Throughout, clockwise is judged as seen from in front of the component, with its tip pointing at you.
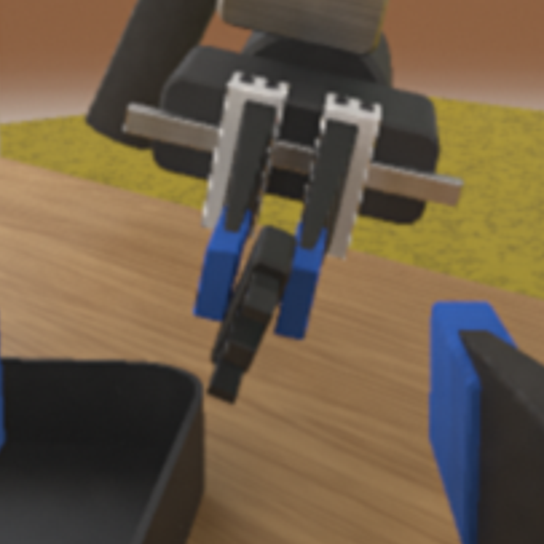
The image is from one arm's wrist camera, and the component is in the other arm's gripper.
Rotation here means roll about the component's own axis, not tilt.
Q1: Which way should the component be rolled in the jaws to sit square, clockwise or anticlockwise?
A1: anticlockwise
